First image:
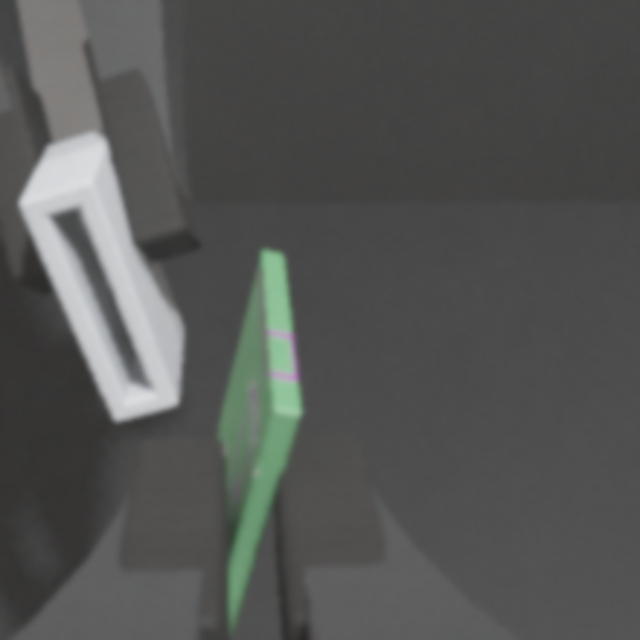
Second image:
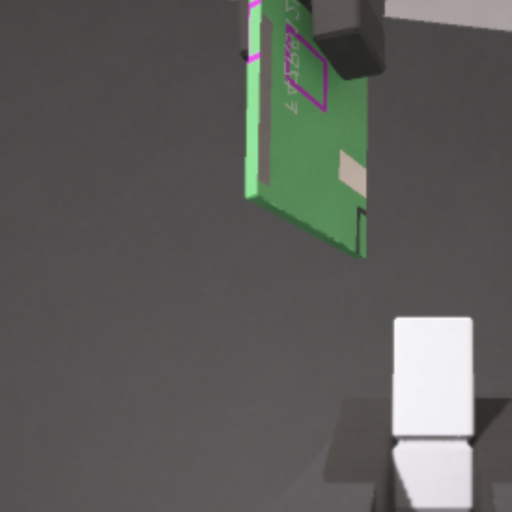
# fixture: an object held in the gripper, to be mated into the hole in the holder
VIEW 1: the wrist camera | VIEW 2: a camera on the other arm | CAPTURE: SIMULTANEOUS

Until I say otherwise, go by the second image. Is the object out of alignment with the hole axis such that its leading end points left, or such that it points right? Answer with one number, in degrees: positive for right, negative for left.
0
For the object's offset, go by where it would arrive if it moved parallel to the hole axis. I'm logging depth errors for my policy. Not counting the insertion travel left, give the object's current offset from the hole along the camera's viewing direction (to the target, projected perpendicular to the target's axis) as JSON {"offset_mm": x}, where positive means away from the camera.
{"offset_mm": 3.9}
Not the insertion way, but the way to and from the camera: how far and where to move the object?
3.9 mm closer to the camera
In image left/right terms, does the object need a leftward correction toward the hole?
No
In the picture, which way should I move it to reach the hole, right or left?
right
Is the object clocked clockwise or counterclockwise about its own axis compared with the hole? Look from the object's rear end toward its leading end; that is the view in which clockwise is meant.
clockwise
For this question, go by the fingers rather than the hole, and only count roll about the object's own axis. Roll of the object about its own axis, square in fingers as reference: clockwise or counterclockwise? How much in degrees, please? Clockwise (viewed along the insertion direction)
clockwise, 15 degrees
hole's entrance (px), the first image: (103, 312)
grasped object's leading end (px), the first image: (246, 355)
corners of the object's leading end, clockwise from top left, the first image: (262, 249), (282, 254), (231, 447), (214, 444)
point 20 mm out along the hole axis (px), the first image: (85, 390)
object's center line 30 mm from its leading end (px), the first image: (250, 518)
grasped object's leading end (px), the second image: (312, 231)
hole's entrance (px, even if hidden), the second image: (433, 348)
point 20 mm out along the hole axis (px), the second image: (433, 211)
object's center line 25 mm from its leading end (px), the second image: (314, 69)
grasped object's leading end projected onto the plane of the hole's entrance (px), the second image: (310, 351)
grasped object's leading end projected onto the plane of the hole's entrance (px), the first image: (244, 289)
